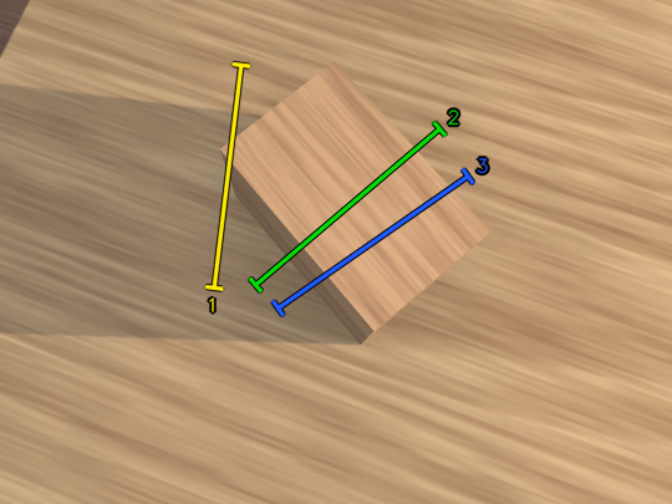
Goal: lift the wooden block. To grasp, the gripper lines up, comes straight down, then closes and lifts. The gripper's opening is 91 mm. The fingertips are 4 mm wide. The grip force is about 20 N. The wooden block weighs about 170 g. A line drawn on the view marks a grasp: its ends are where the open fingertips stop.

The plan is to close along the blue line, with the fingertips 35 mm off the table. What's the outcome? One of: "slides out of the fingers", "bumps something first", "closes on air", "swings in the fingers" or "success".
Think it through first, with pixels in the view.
Open fingertips: (278, 308) and (468, 176)
Way in: clear.
The fingers overlap it by 29 mm from their tips.
Width at the pads: 54 mm
Once gripped, the pads press on it about 5° from head-on.
Weight: about 170 g
Center of mass: (348, 211), 16 mm horizontally from the middle of where it's gripped
The pads can hold that.
Answer: success
